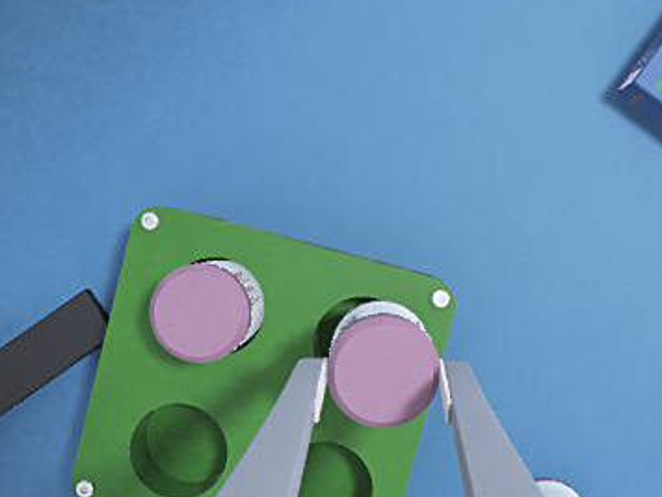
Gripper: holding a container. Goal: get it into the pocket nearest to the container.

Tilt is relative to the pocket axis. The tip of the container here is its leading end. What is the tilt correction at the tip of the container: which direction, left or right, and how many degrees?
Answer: Right, 1.9°
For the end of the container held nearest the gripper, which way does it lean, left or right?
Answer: right
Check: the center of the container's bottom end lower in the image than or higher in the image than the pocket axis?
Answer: higher
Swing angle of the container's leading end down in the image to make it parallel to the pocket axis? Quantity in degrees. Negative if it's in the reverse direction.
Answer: 1.4
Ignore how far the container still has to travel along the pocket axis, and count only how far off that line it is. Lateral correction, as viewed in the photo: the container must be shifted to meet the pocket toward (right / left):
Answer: Left
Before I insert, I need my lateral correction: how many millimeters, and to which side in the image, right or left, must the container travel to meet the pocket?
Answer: 5.7 mm, left
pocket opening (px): x=362, y=346
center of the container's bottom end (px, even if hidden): x=380, y=347
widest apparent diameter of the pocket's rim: 99 px
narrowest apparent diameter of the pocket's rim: 97 px
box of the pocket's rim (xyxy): [313, 297, 411, 394]
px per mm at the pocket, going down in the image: 3.1
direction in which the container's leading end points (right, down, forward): [-0.03, -0.09, 1.00]
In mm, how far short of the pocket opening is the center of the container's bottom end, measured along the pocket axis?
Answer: Hard to tell from nearly end-on: roughly 0 to 23 mm. A look from the side would settle it.
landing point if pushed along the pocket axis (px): x=380, y=341
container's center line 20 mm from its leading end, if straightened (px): x=379, y=359
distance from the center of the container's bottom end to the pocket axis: 5.9 mm
